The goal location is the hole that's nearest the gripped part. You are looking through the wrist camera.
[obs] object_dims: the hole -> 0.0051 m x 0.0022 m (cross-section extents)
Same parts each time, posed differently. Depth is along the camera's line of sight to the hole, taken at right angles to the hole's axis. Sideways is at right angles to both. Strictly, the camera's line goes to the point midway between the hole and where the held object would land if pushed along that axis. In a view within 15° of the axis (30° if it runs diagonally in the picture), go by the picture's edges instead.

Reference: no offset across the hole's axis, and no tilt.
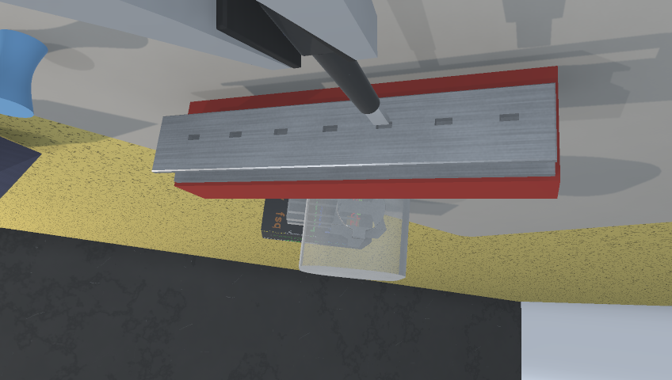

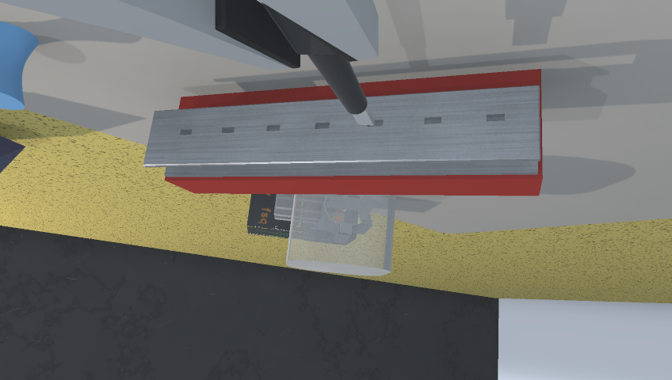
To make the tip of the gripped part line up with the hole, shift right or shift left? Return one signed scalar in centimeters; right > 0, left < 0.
+0.13

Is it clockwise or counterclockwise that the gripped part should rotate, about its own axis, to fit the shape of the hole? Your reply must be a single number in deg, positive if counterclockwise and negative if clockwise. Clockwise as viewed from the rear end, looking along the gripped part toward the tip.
+5.0

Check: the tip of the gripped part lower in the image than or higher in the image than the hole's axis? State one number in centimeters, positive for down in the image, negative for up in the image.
+0.18

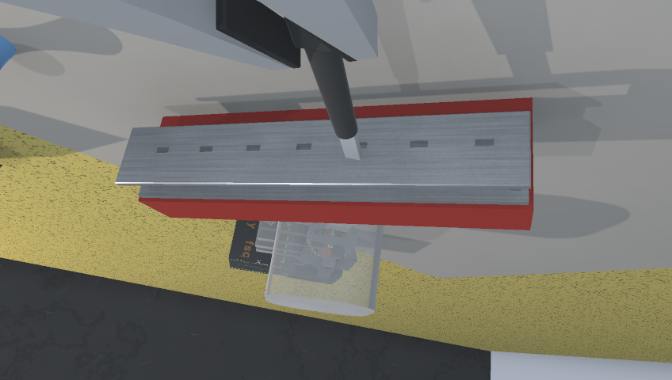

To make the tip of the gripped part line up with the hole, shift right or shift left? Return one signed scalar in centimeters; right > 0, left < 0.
+0.30

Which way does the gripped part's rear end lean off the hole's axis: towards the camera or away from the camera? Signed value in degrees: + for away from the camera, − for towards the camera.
+5.0

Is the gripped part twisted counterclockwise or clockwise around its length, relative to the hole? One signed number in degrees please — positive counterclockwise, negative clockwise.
-11.1

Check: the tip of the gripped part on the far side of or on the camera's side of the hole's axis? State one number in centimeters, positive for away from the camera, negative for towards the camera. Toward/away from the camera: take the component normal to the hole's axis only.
-0.27

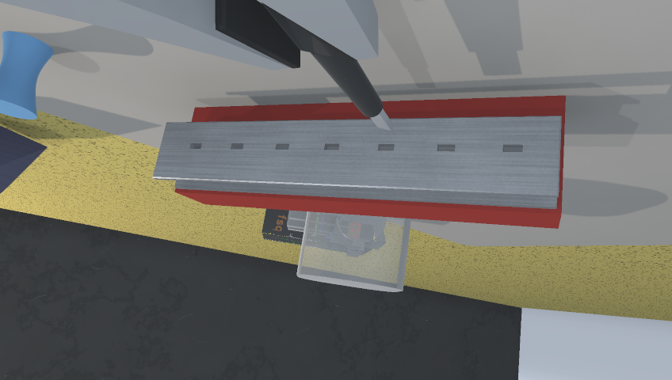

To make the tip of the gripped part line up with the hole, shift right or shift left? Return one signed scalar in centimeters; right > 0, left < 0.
-0.10

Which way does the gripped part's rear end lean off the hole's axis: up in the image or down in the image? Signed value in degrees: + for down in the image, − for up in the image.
-1.9

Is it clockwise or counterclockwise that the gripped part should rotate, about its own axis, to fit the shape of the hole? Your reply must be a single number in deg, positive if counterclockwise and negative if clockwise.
+16.6

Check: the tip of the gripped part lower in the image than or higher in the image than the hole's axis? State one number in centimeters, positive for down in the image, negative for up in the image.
-0.54

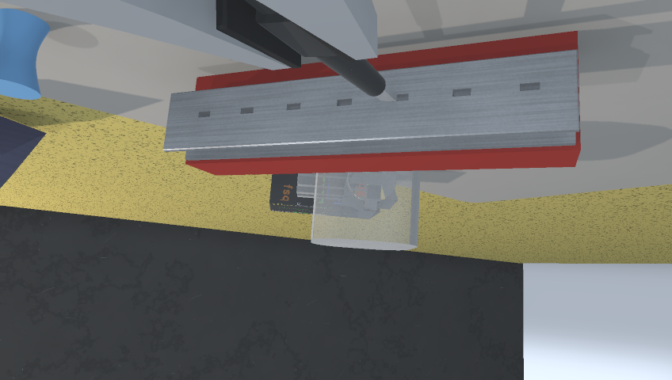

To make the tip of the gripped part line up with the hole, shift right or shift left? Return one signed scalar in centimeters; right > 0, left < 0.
+0.33

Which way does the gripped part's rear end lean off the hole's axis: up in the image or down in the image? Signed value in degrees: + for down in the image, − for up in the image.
+5.3

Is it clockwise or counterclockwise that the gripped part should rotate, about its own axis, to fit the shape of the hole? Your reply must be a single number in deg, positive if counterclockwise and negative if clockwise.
+6.2

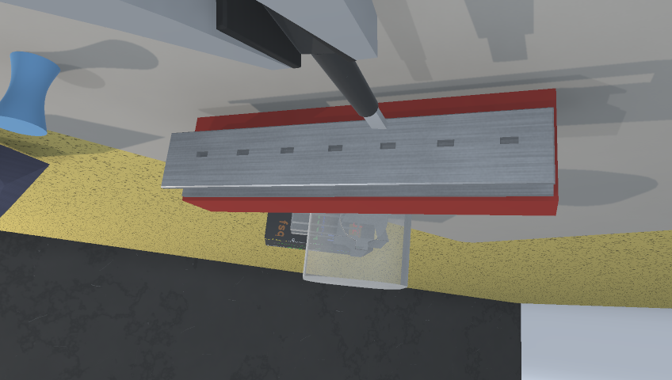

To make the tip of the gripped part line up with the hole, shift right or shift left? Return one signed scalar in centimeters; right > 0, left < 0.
-0.01

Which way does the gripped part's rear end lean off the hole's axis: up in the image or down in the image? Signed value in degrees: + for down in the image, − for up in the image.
-1.7

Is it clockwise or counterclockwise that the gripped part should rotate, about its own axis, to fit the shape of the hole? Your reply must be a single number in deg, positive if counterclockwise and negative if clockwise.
+5.6

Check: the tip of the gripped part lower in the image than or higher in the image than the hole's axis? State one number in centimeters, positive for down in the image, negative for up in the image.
-0.30

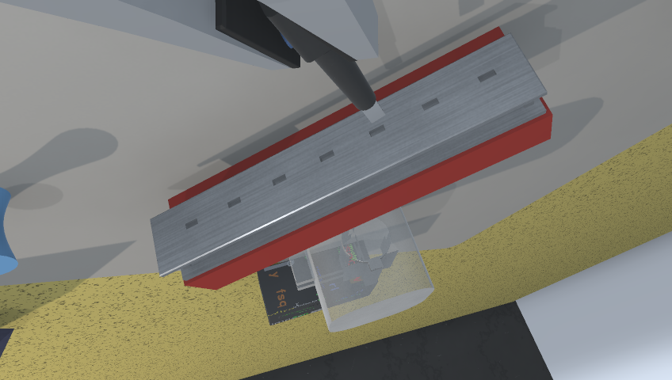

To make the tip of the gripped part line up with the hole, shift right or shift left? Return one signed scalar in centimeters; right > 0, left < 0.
-0.16

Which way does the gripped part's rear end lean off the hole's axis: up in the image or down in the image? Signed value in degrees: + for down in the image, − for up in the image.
+2.5

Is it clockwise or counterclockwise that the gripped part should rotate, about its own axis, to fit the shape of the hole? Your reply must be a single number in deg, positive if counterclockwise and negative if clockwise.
-5.5

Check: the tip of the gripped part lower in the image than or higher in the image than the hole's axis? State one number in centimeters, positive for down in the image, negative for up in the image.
-0.24

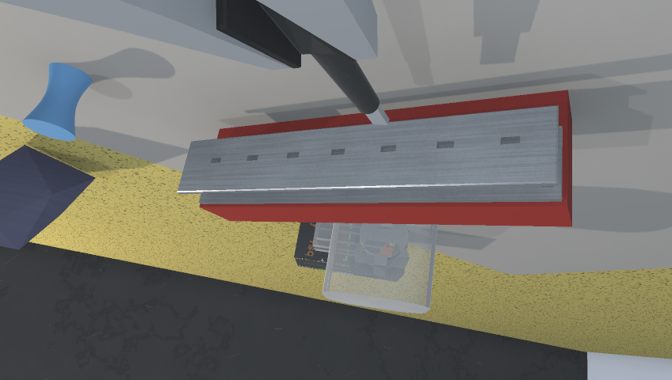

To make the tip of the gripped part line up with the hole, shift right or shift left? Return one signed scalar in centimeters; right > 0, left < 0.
-0.37

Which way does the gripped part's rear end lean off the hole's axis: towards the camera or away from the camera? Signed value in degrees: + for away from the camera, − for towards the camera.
-8.1

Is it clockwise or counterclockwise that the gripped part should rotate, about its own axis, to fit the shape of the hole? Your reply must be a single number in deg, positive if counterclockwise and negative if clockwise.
+5.3

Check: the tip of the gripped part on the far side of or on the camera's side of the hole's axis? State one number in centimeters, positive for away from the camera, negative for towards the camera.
+0.39
